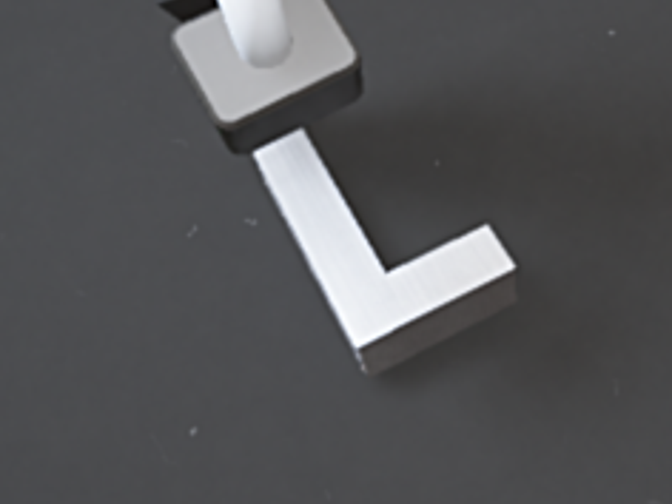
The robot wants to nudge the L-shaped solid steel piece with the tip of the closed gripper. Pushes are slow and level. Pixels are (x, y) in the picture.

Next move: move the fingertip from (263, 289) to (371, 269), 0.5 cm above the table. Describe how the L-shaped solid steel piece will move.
It slides along with almost no turn.

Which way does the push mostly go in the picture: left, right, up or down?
right
